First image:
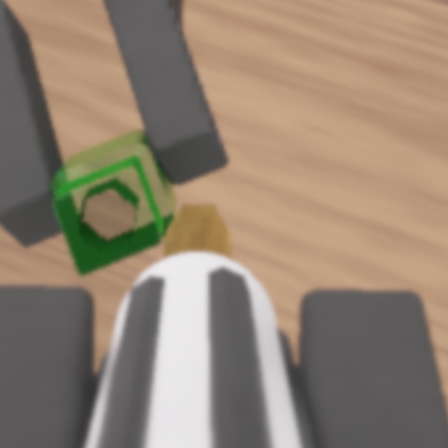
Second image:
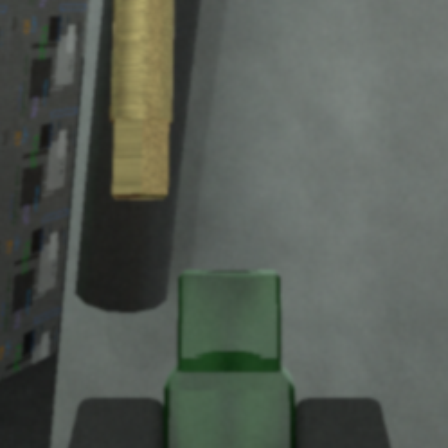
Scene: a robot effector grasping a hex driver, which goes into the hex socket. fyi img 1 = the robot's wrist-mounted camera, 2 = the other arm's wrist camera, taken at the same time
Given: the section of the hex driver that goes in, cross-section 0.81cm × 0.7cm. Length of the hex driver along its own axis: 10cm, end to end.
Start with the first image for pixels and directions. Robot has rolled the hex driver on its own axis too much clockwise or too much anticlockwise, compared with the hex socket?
clockwise

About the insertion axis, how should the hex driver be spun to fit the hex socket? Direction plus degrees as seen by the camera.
CCW 22°

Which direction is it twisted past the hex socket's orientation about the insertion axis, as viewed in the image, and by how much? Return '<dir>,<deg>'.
clockwise,22

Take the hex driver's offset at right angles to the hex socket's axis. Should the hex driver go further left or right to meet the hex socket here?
left
